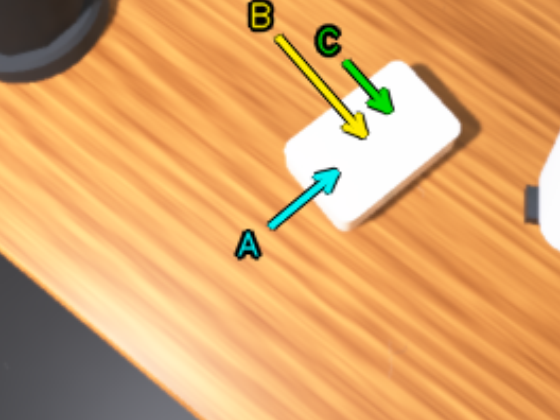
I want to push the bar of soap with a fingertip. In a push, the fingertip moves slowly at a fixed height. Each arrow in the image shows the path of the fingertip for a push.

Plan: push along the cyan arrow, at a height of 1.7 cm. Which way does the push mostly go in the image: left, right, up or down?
right

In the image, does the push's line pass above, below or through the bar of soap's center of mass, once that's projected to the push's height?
Through it

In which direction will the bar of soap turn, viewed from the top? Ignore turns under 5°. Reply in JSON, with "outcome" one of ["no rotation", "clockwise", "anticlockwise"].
{"outcome": "no rotation"}
